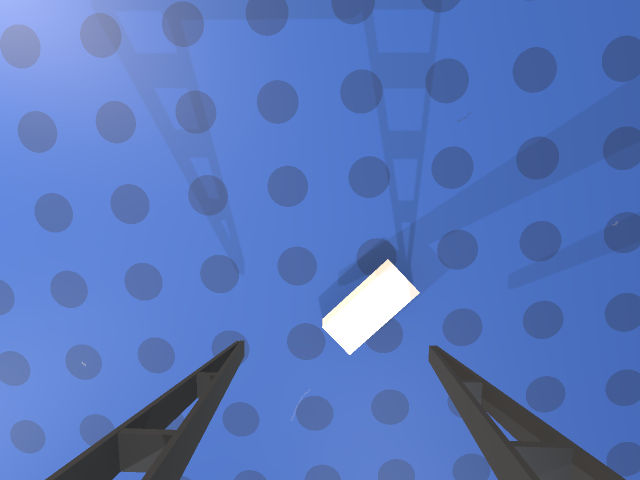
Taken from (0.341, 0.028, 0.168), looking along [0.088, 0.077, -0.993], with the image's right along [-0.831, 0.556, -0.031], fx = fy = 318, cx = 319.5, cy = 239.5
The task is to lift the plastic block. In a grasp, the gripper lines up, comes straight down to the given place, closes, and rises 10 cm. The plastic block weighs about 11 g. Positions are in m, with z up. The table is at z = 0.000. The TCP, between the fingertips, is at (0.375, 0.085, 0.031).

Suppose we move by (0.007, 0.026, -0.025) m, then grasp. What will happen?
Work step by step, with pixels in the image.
Open fingertips: (273, 372) and (428, 376)
Their height above the table: 0.007 m
Way in: clear.
Between the pads: nothing. They close 0.010 m to the side of it.
Answer: The fingers miss it, and close on air.
